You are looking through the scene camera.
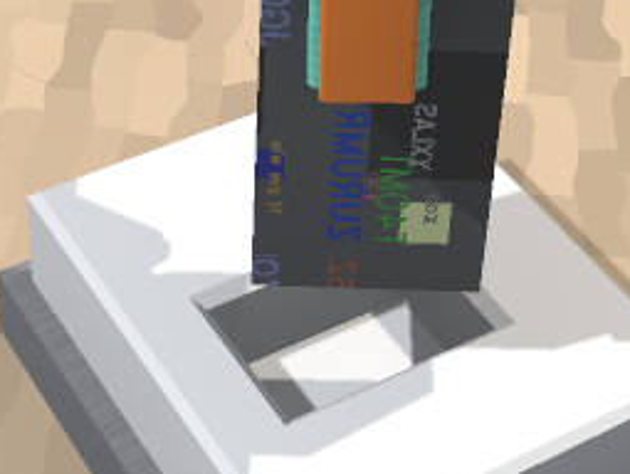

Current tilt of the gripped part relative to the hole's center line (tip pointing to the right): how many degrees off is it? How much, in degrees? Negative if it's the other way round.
-1
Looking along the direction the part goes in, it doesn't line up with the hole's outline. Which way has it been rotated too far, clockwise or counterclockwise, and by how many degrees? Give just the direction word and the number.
clockwise 31
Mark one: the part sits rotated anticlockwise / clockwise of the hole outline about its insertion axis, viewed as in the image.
clockwise
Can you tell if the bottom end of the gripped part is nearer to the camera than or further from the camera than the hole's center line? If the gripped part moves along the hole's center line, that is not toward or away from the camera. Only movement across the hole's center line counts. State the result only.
nearer
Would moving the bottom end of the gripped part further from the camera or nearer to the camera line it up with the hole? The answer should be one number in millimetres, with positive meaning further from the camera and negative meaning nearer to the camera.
1.7
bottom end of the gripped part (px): (364, 236)
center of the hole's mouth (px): (351, 309)
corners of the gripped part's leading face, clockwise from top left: (255, 181), (471, 188), (479, 294), (250, 286)
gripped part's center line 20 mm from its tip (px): (372, 130)
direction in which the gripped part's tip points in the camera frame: [-0.05, 0.82, 0.56]
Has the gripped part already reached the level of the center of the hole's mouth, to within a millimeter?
no
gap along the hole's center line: 16.4 mm
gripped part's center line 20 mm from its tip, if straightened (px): (370, 128)
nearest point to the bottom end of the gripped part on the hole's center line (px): (356, 227)
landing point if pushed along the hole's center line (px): (359, 318)
